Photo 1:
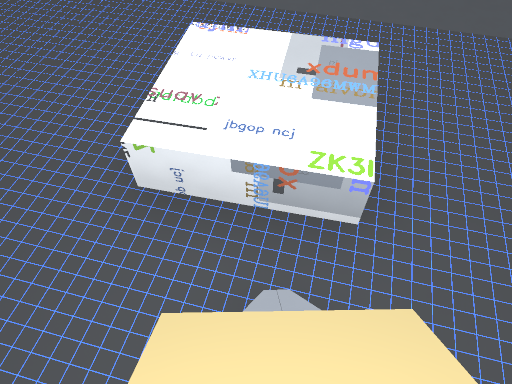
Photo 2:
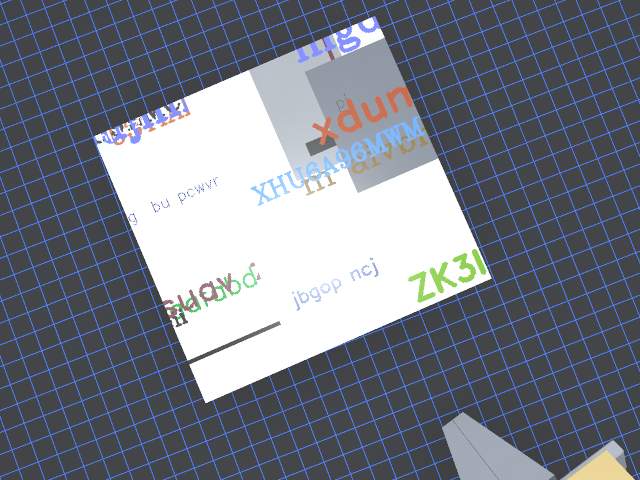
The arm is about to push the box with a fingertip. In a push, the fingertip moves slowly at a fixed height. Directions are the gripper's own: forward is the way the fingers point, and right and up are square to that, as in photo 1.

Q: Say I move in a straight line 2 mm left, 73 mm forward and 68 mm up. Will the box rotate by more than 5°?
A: No

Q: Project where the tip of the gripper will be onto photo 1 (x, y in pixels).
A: (265, 147)

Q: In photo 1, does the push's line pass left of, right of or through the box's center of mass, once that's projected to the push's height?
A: Through it
